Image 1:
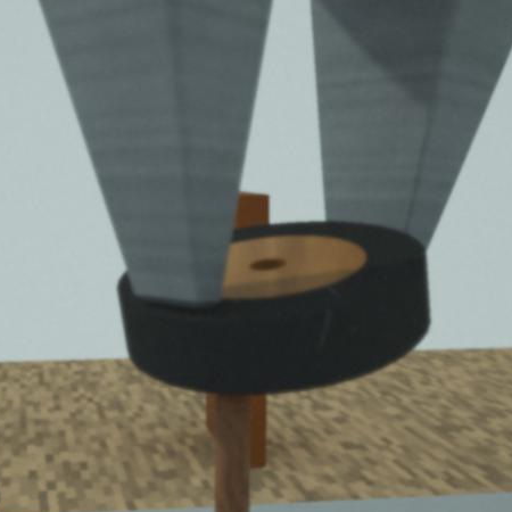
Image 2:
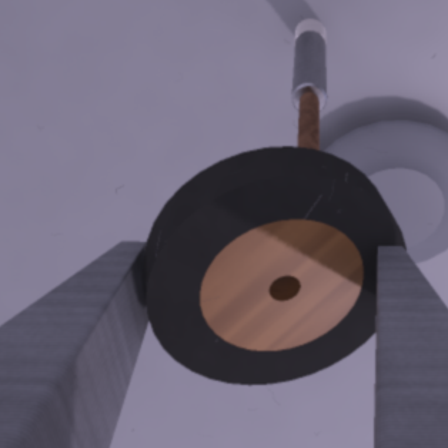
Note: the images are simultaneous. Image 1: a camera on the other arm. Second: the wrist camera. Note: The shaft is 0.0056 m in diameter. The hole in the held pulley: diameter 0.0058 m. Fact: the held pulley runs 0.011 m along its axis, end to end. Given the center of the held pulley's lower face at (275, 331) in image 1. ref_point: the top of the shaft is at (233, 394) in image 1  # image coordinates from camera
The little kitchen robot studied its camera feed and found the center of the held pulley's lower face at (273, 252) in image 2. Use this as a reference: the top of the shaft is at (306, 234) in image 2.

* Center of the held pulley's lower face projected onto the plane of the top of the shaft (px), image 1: (274, 391)
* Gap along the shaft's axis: 0.98 cm
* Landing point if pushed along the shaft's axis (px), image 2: (276, 222)
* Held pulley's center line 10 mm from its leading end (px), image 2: (283, 284)
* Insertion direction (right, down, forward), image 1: [0.00, 0.99, 0.12]
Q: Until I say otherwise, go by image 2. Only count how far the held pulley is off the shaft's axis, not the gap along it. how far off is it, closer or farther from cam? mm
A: closer, 2.9 mm
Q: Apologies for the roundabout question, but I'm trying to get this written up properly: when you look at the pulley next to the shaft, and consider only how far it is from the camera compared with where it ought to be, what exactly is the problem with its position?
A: It's too close to the camera
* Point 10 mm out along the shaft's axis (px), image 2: (305, 265)
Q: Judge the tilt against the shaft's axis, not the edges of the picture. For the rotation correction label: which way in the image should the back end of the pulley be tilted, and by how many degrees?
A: Left, 13.3°
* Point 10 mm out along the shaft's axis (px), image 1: (233, 332)
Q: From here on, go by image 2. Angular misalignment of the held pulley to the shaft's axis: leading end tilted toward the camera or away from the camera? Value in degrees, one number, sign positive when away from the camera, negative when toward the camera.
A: 3.6
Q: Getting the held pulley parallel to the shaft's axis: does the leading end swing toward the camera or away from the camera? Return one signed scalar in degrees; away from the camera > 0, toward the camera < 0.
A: -3.6
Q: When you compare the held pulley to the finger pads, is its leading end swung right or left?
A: Left
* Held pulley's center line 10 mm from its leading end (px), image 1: (268, 272)
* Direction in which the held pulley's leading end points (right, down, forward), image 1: [0.15, 0.94, 0.30]
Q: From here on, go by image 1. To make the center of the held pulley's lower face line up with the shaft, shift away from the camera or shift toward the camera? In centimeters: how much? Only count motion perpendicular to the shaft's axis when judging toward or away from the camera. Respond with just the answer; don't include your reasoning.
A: Toward, 0.24 cm
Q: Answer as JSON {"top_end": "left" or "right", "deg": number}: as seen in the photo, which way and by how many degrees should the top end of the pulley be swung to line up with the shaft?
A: {"top_end": "right", "deg": 7.1}
